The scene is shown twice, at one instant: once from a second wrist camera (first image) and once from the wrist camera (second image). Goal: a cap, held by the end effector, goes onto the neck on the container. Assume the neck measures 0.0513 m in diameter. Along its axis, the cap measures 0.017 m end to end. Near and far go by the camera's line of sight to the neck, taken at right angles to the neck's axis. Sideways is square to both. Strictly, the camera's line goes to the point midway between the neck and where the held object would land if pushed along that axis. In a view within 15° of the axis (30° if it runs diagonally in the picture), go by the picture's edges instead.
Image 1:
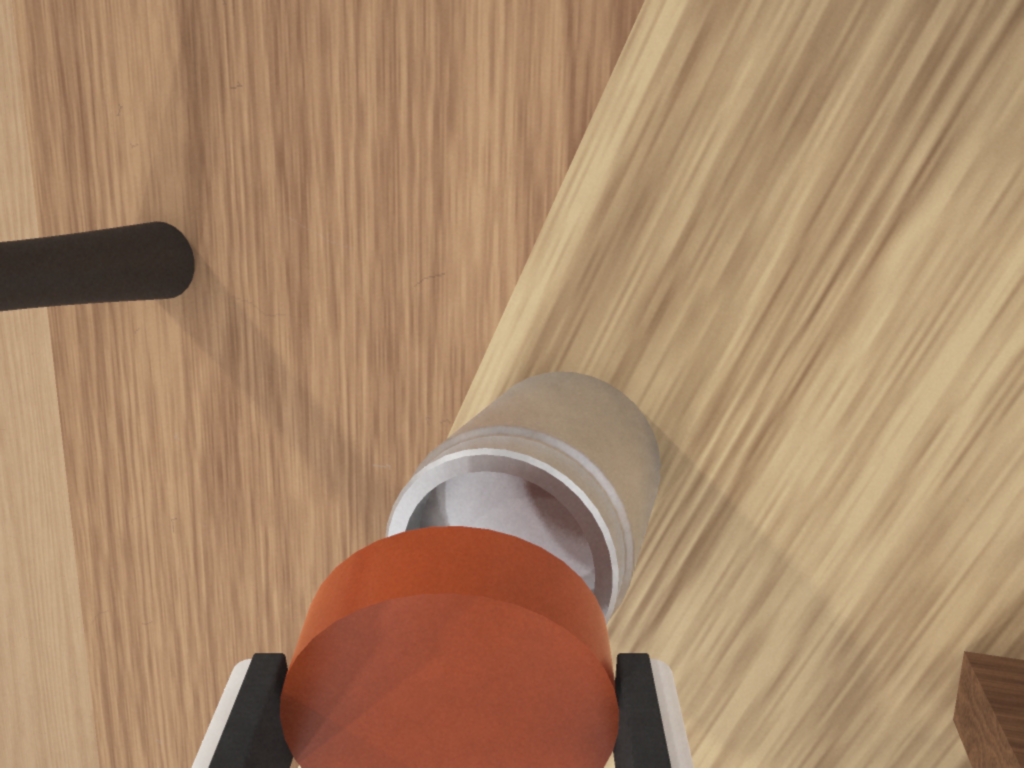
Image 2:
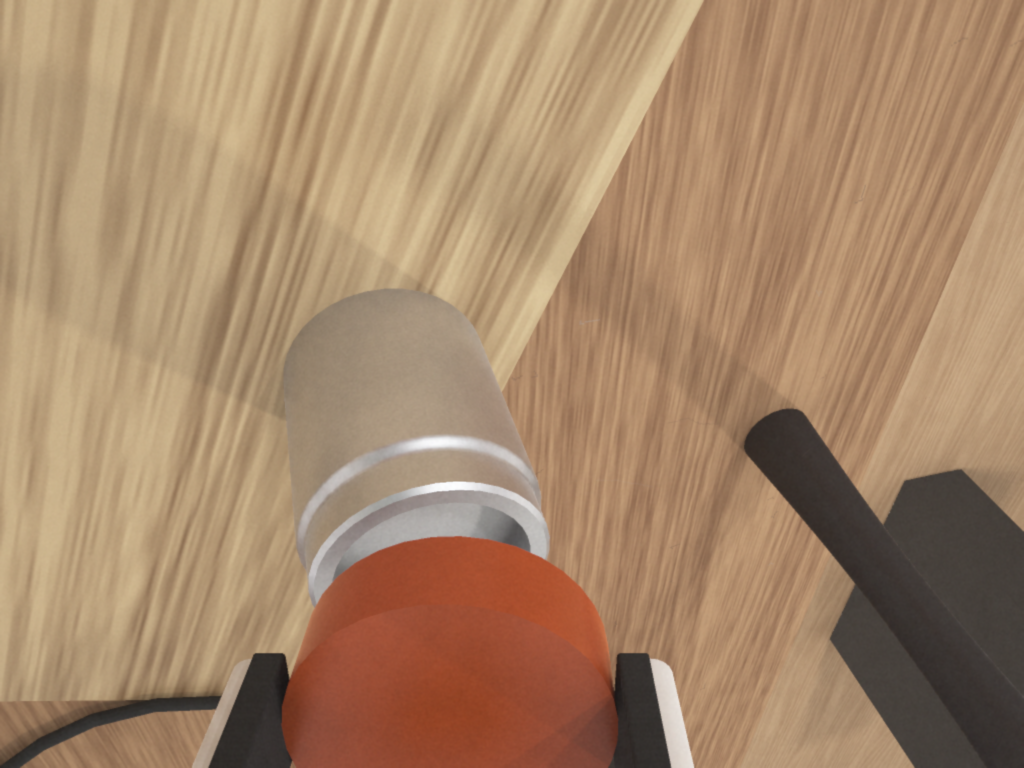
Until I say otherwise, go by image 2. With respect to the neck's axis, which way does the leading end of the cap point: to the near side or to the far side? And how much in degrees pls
far side, 15°
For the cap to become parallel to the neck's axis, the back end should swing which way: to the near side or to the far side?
far side
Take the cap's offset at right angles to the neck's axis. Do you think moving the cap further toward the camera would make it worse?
Yes
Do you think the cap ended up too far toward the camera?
Yes
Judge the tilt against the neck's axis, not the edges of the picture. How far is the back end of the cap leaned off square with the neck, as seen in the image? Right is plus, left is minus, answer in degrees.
-14°
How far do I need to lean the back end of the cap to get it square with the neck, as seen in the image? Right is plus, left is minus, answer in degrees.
14°
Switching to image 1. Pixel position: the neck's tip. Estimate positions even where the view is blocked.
(495, 567)
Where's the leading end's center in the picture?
(457, 648)
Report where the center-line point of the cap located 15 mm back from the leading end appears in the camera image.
(450, 715)
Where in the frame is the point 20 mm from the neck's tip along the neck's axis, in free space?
(463, 614)
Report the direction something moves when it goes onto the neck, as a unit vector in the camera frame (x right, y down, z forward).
[0.27, -0.22, 0.94]
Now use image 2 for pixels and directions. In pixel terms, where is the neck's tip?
(434, 573)
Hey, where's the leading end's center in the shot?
(457, 657)
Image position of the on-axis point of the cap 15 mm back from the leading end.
(451, 724)
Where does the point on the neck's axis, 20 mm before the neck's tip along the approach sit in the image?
(454, 656)
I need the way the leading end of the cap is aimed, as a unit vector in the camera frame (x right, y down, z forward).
[0.00, -0.44, 0.90]
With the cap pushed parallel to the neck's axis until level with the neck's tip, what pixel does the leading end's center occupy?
(433, 558)
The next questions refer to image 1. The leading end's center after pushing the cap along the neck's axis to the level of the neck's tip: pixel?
(495, 589)
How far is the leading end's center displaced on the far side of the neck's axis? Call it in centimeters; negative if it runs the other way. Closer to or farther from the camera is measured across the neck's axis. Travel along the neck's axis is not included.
0.44
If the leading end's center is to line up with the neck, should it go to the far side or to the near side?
near side
